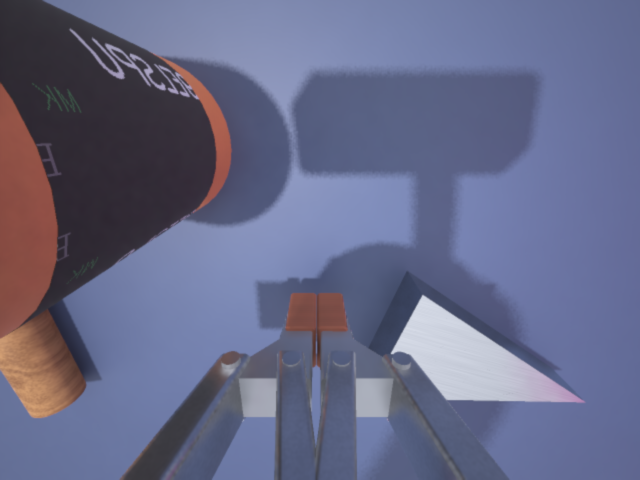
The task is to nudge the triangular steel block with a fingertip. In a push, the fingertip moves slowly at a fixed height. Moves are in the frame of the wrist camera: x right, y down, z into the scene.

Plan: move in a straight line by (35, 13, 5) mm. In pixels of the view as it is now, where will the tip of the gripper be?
(405, 341)

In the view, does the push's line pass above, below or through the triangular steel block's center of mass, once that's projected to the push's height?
Through it

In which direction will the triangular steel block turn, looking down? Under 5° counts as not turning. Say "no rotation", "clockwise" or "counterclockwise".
no rotation
